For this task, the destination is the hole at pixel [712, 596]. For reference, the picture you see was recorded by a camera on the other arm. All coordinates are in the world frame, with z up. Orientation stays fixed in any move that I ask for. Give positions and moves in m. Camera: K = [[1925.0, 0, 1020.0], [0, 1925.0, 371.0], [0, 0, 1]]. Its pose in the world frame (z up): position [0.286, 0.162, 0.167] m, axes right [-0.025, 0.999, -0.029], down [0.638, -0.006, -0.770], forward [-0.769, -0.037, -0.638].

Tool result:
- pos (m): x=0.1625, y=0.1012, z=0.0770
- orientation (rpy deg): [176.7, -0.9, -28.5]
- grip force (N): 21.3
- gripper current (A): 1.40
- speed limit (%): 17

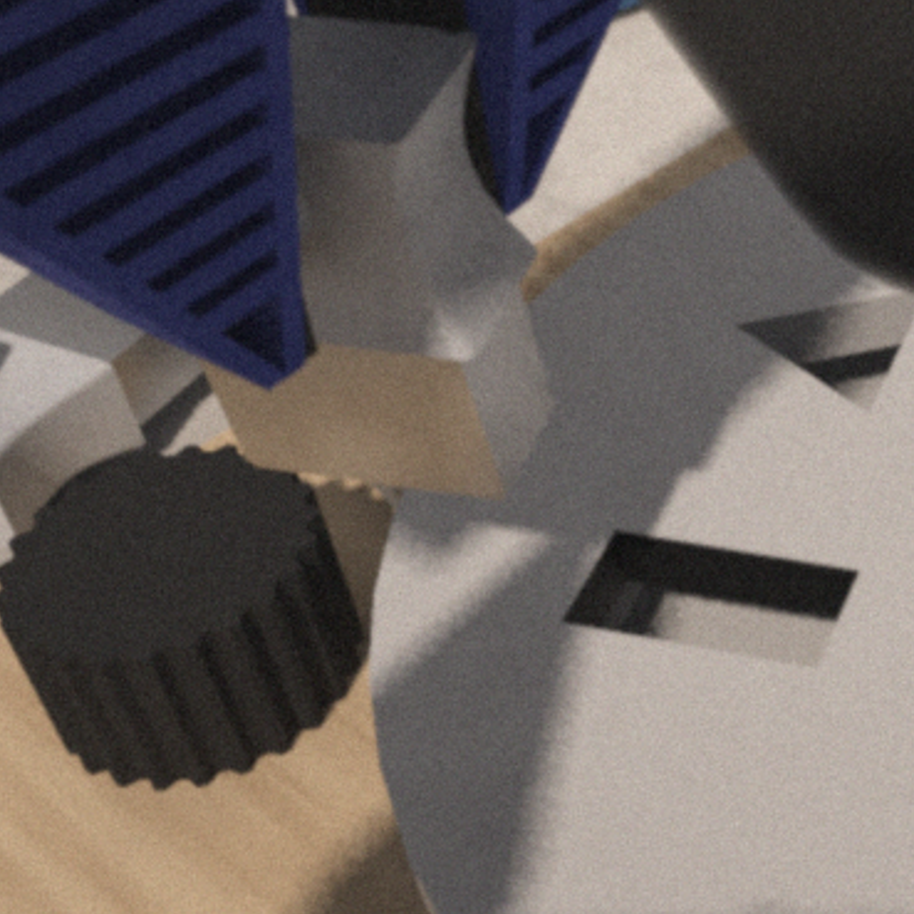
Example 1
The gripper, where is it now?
x=0.1625, y=0.1012, z=0.0770
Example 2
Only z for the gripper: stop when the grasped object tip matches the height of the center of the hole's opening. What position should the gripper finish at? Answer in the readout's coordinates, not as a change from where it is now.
x=0.1625, y=0.1012, z=0.0494
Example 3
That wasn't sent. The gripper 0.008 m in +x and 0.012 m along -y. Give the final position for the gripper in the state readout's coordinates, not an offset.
x=0.1705, y=0.0892, z=0.0770
